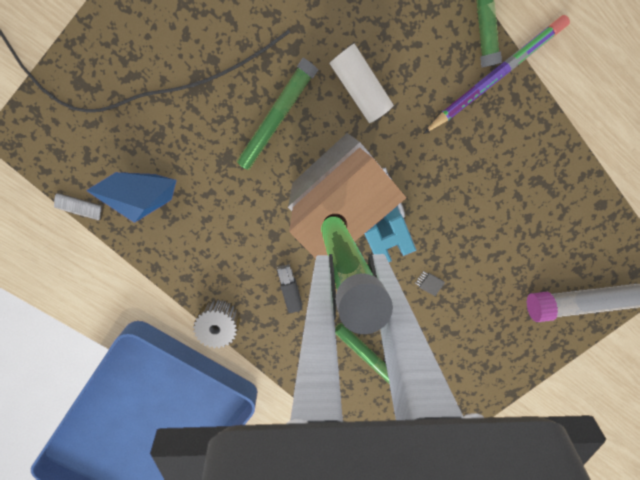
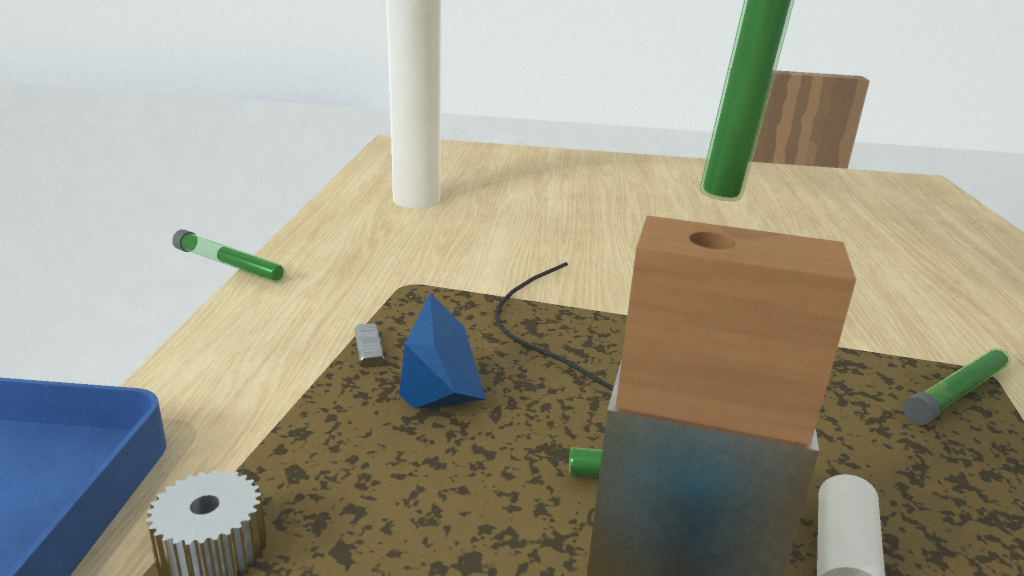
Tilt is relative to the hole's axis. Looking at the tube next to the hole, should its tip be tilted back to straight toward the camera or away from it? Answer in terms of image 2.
Its tip should be tilted back away from the camera.
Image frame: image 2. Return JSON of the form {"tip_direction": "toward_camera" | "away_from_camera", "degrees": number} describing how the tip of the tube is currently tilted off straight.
{"tip_direction": "toward_camera", "degrees": 2}
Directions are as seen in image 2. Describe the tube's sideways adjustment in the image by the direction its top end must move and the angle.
Left, 4°
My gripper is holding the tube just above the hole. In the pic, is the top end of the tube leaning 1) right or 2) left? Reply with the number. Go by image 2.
1
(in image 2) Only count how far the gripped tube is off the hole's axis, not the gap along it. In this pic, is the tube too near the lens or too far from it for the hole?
Too far
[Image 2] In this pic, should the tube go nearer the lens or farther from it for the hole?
Nearer
